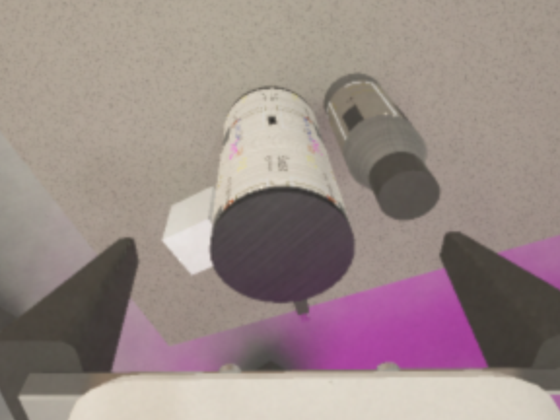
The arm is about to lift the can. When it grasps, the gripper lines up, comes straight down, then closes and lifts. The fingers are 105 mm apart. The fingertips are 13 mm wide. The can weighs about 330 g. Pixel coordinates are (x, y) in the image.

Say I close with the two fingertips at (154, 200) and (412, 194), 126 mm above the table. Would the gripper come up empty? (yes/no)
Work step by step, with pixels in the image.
Way in: clear.
Between the pads: nothing. They close 4 mm short of it.
Answer: yes
